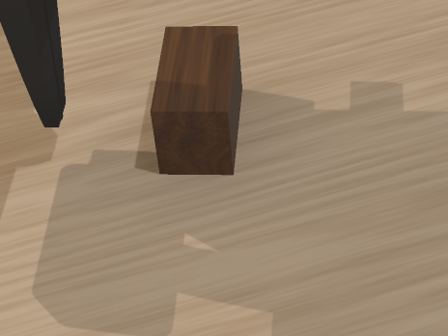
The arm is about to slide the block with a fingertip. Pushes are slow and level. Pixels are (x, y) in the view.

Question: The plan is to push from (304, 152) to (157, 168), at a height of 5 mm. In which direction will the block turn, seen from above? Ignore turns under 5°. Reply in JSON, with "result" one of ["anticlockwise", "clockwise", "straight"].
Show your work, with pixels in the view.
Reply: In the view, it goes mostly left.
The center of mass is at (199, 99). Projected to the push's height, it's at (201, 119).
The push's line passes below the center of mass.
Pushing left, below the center of mass, turns it clockwise.
Answer: {"result": "clockwise"}
